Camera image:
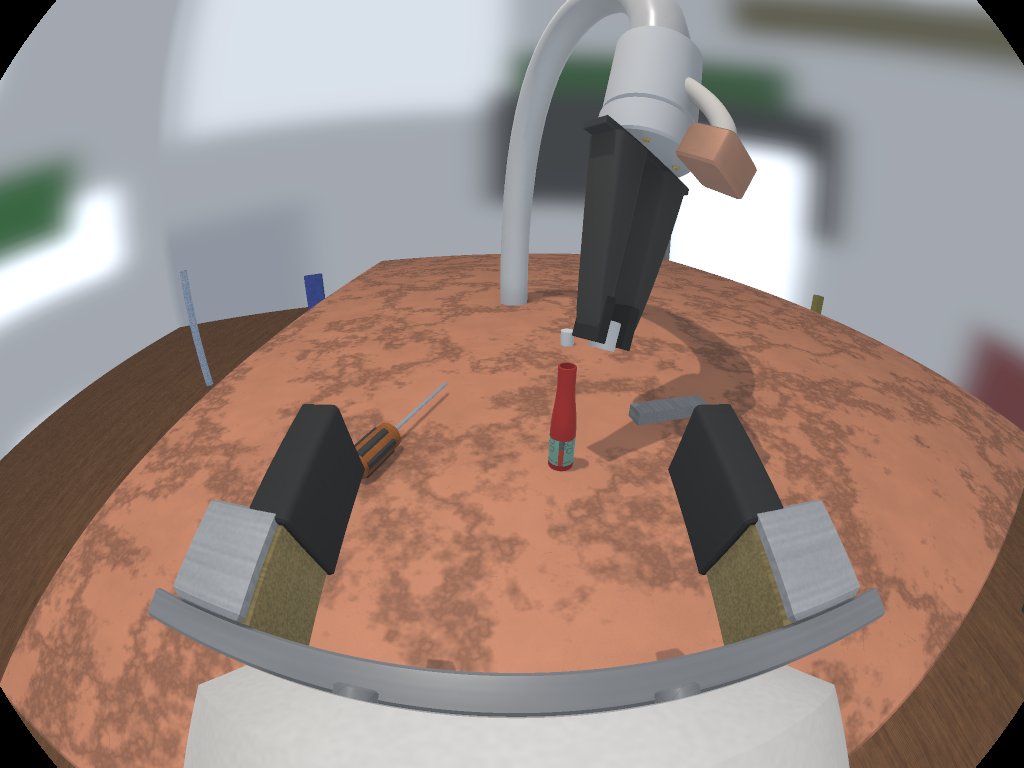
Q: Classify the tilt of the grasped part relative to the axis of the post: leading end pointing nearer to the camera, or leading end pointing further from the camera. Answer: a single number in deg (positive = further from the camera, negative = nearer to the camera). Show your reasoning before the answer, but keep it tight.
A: If it were straight, the grasped part would be seen about 70° from end-on
It's seen about 90° from end-on
Its upper end leans 90 - 70 = 20° further from the camera, so its leading end points nearer to the camera
Answer: -20

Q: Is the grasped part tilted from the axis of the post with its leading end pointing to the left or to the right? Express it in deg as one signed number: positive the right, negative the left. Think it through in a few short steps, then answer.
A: Leading end at (601, 348)
10 mm back along its center line: (605, 332)
If it were straight, that would be at (602, 332)
The difference has a component of 3.0 px to the right
At about 1.68 px/mm, that's 3.0 / 1.68 = 1.8 mm
Its upper end leans asin(1.8 / 10) = 10° that way, so its leading end points to the left
Answer: -10

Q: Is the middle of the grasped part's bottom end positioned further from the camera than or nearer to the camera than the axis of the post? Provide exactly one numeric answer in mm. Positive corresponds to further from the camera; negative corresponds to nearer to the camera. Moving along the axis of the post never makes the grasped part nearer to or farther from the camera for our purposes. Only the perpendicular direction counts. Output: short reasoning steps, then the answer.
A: Leading end at (601, 348), post at (567, 365)
Gap along the axis ≈ 4.8 mm
Pushed straight on, it lands at (600, 356)
Its miss has a component of 12.5 px further from the camera
Scale that way ≈ 0.64 px/mm
Offset = 12.5 / 0.64 = 19.5 mm
Answer: +19.5
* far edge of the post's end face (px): (568, 362)
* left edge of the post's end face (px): (558, 365)
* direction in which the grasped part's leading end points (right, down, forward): [-0.24, 0.96, 0.15]
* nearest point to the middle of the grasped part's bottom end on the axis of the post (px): (568, 358)
